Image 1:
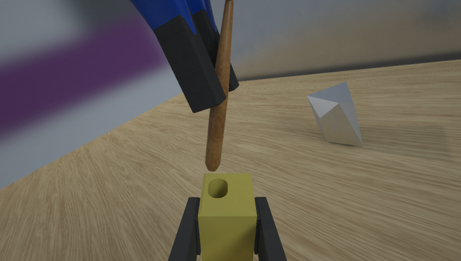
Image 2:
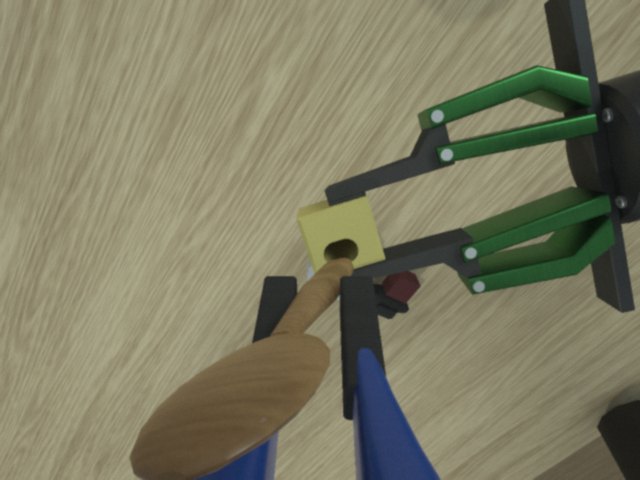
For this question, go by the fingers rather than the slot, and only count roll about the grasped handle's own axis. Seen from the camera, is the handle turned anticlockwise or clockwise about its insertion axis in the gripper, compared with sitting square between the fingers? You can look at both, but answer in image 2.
Anticlockwise
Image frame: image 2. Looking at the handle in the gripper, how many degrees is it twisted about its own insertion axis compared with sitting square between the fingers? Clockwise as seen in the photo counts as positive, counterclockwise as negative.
-16°
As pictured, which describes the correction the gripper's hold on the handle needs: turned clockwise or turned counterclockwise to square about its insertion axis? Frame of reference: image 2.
It needs to be turned clockwise.
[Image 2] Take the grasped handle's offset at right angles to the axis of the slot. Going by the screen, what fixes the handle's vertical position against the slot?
Bring it higher
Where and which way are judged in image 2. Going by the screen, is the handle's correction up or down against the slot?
The correction is up on the screen.
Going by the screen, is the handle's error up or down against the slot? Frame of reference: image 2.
The error is down on the screen.
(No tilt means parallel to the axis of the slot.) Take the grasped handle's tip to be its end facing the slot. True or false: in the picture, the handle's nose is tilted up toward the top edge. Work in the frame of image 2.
False
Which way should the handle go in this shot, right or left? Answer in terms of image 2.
It should go right.
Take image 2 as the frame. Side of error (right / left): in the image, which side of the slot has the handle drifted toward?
Left
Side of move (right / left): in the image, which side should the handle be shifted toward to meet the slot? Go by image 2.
Right
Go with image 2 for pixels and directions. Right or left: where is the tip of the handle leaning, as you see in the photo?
right
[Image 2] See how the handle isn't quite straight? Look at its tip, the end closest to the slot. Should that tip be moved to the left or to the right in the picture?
Left
